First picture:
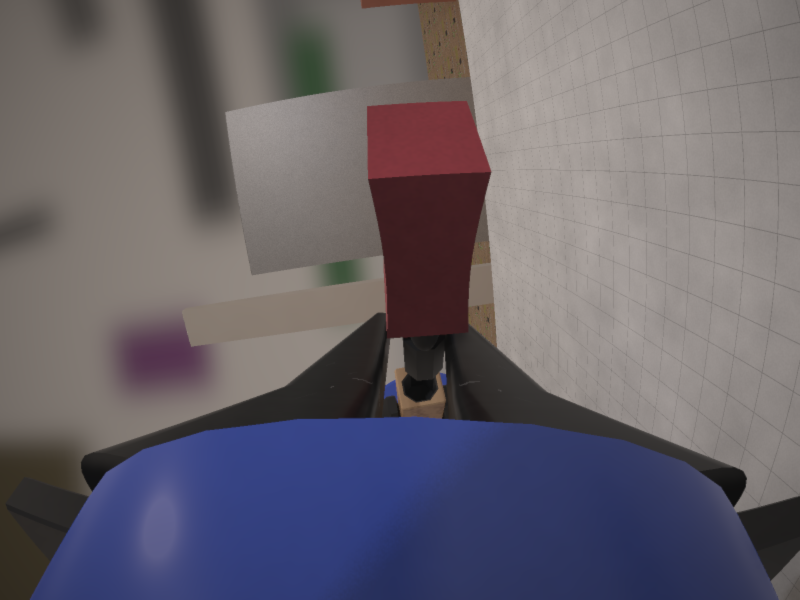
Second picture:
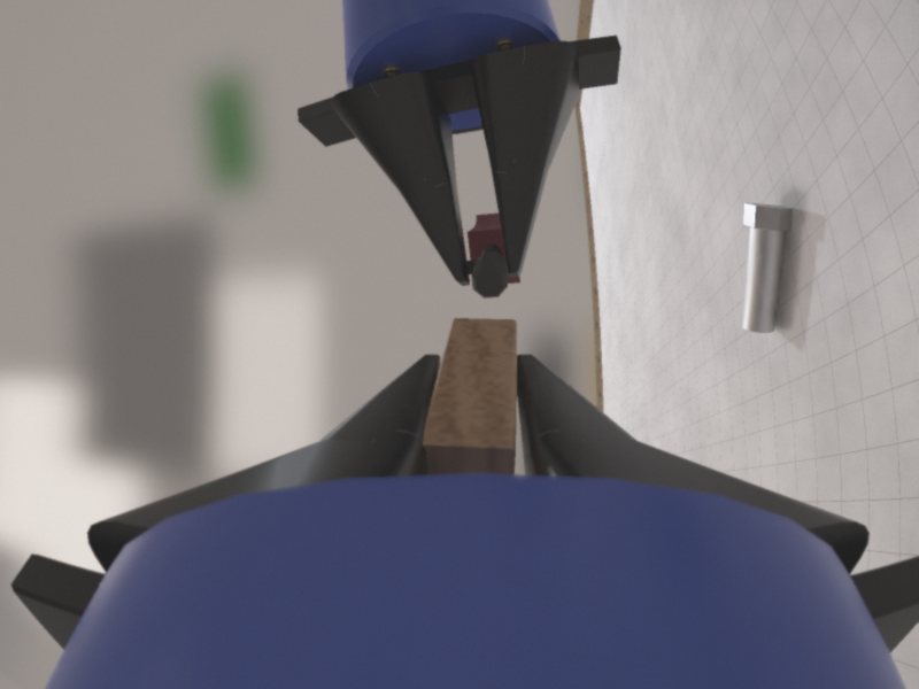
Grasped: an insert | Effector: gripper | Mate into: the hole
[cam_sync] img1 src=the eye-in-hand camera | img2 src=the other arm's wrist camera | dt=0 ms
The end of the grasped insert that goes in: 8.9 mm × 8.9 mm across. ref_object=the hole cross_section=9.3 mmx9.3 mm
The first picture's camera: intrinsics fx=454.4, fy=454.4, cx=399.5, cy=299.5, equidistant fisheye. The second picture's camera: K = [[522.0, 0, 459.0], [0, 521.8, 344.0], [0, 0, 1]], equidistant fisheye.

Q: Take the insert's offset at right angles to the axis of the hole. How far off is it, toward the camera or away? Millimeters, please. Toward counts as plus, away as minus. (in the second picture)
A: +4.3 mm
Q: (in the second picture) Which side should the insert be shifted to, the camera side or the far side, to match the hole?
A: The far side, 4.3 mm.
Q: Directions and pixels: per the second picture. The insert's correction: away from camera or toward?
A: Away from the camera.
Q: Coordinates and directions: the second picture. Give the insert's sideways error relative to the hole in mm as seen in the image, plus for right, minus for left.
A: -0.8 mm
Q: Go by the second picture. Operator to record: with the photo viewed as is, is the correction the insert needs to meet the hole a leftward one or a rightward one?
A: Rightward
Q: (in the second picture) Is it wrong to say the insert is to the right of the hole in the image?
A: Yes
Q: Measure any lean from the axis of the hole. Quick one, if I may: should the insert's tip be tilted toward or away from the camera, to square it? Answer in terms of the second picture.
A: Away
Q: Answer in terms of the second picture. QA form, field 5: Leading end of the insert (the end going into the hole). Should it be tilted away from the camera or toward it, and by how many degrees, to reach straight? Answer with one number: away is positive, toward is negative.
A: 5°
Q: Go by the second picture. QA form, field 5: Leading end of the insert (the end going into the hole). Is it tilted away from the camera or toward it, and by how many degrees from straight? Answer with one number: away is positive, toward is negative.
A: -5°
